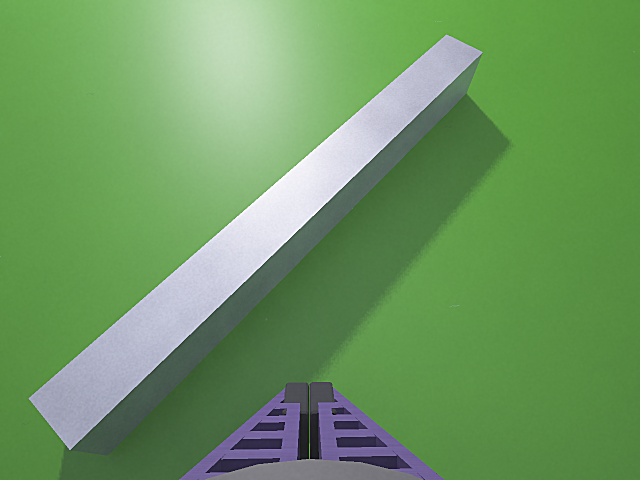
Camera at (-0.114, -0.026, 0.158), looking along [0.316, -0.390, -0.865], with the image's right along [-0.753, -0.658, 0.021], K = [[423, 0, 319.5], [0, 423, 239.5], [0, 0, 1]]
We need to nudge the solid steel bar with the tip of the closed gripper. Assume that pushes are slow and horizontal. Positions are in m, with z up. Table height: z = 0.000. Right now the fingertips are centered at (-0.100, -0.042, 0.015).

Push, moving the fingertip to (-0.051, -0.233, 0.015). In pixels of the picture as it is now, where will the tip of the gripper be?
(480, 54)

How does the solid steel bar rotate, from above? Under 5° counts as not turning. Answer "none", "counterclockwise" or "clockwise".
none
